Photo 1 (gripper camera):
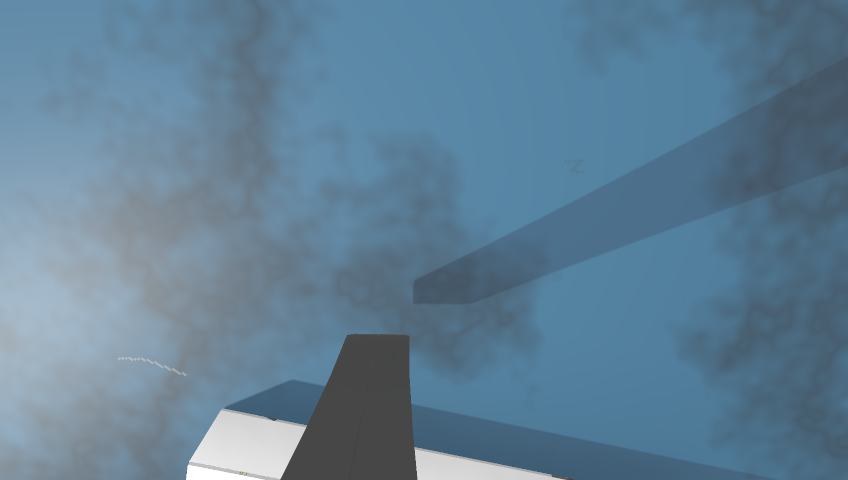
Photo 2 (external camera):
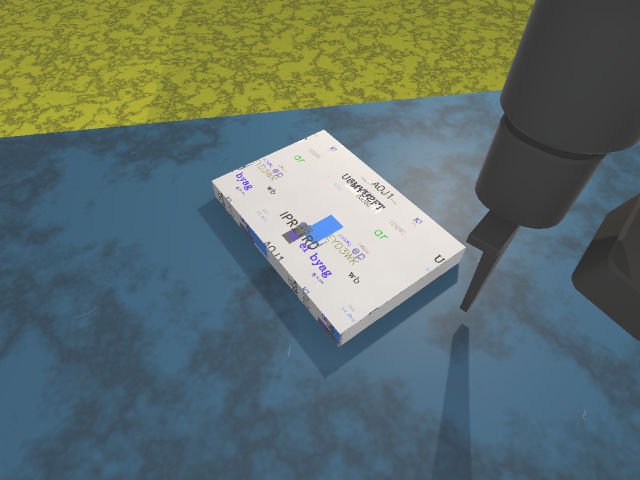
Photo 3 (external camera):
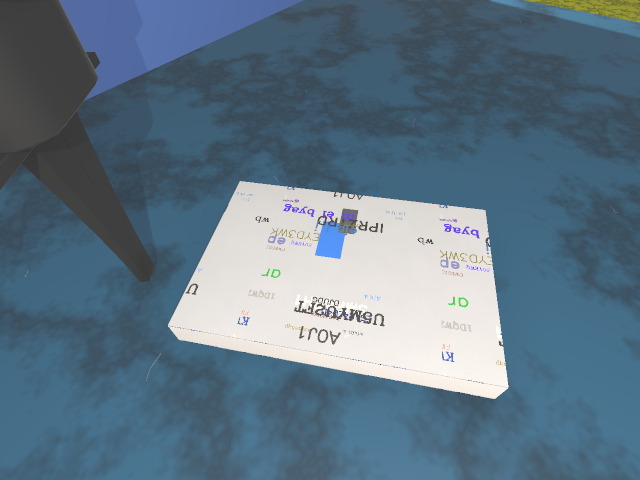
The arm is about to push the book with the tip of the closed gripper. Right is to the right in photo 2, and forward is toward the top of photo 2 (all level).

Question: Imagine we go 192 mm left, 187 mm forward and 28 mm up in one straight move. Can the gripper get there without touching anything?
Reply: No
